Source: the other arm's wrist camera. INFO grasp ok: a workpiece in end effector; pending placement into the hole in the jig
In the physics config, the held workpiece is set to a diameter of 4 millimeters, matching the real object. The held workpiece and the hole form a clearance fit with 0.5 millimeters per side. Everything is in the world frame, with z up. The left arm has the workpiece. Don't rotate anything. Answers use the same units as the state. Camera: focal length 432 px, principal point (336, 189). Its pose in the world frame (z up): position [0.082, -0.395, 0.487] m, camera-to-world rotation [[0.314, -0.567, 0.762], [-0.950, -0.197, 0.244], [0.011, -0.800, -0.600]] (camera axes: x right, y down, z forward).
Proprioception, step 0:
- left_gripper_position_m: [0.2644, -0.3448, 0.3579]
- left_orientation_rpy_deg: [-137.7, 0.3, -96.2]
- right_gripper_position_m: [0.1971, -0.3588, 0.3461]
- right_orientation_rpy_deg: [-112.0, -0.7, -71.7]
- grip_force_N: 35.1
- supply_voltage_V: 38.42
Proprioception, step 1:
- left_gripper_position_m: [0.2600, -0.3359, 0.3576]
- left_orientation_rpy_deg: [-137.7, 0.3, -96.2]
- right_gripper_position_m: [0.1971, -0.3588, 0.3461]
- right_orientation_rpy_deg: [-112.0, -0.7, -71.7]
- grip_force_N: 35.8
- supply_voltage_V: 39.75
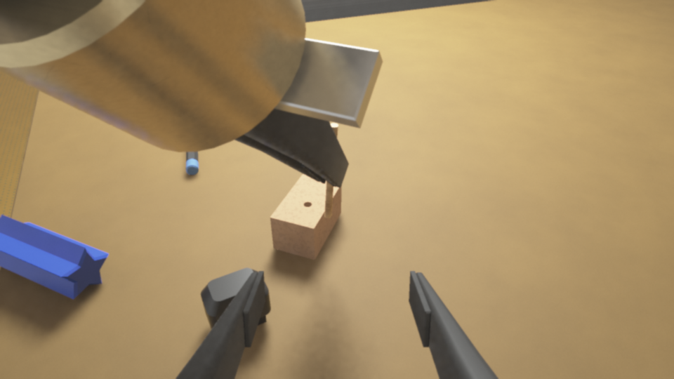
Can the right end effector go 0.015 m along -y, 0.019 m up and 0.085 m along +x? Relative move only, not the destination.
[0.0850, -0.0150, 0.0190]

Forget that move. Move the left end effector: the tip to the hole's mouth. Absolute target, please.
[0.2735, -0.3183, 0.3510]

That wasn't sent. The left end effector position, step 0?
[0.2644, -0.3448, 0.3579]
